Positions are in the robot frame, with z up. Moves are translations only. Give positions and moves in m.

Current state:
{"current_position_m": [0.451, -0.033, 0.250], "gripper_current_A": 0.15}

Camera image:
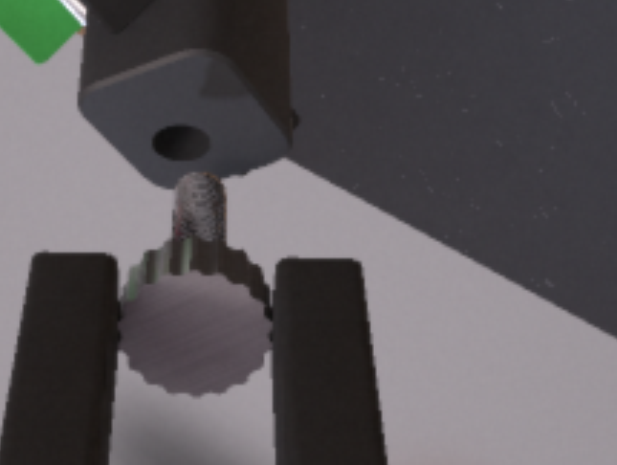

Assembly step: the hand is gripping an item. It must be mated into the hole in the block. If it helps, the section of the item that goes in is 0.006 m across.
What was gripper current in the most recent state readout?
0.15 A
